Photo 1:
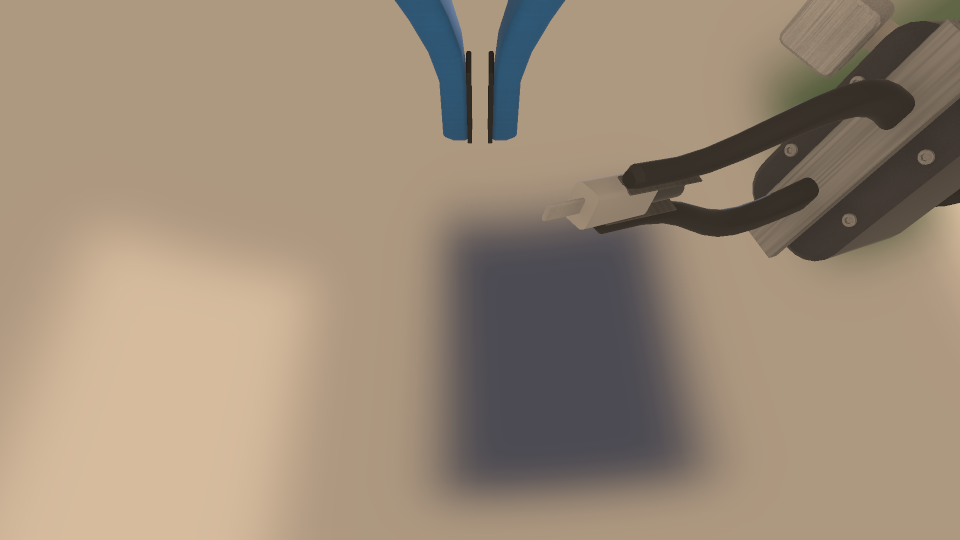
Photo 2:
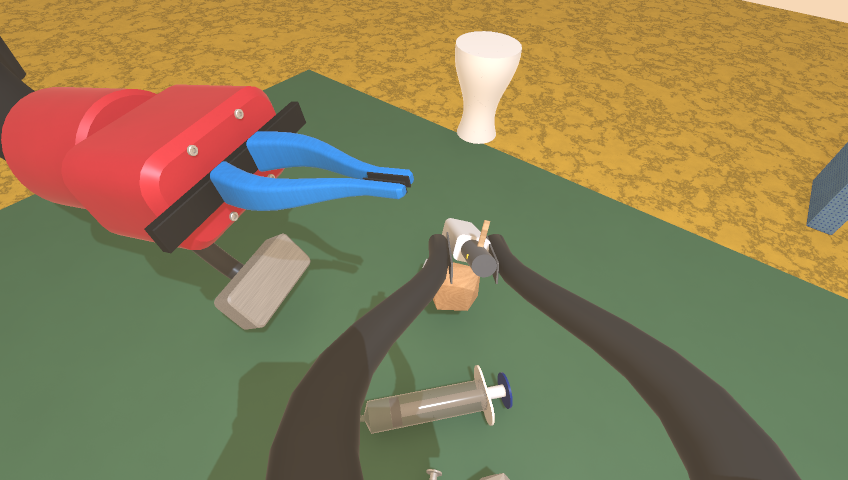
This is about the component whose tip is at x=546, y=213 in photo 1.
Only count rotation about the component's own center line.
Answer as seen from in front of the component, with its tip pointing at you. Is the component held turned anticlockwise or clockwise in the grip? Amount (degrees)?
13° anticlockwise
